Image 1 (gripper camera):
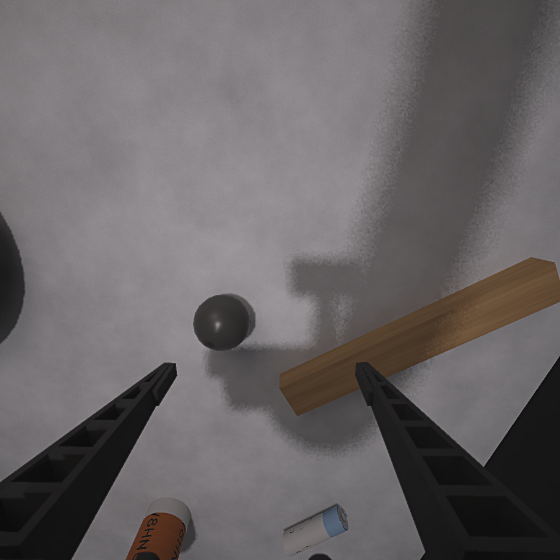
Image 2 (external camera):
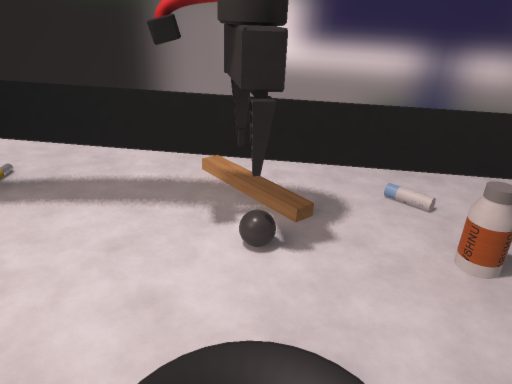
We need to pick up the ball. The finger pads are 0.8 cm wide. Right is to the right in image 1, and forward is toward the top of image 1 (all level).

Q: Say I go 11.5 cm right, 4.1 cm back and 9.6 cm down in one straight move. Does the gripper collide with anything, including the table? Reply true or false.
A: true
